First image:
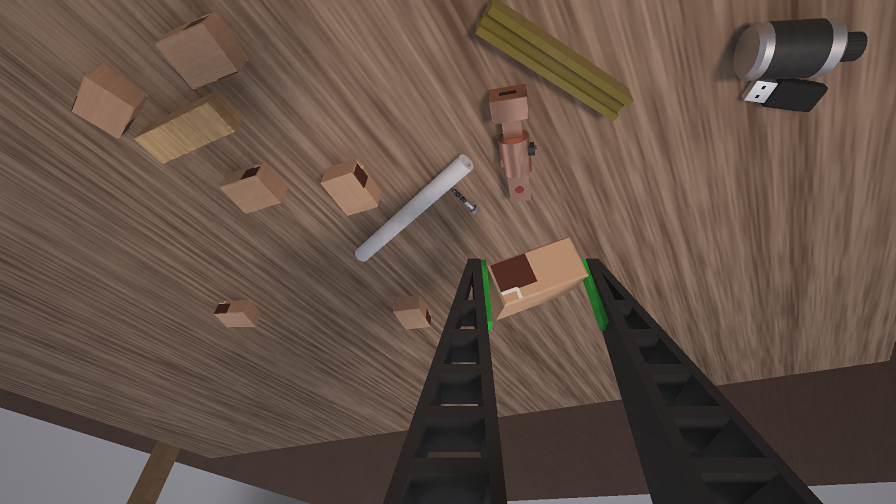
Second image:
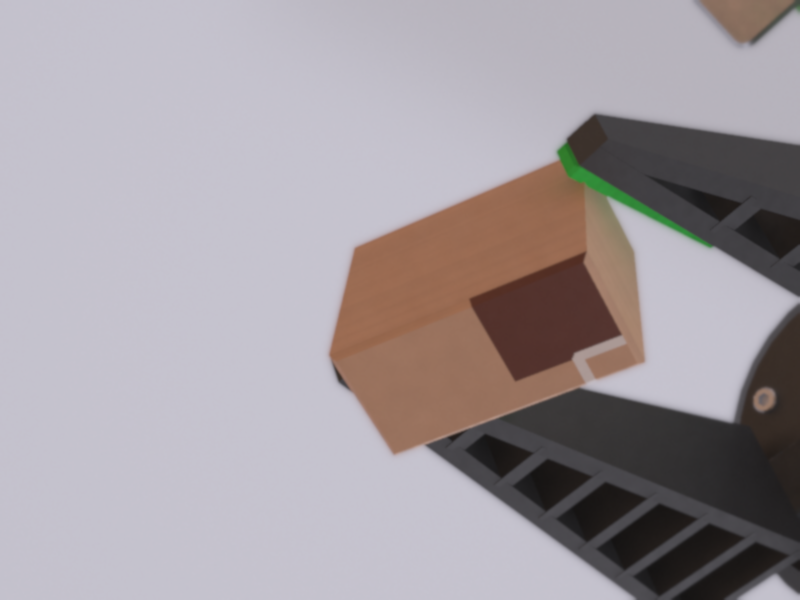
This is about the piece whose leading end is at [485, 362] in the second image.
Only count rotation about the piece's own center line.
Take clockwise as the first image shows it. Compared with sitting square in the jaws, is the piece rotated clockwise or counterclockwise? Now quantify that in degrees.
20° counterclockwise
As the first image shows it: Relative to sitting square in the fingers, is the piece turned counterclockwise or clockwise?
counterclockwise
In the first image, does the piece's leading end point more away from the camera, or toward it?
away
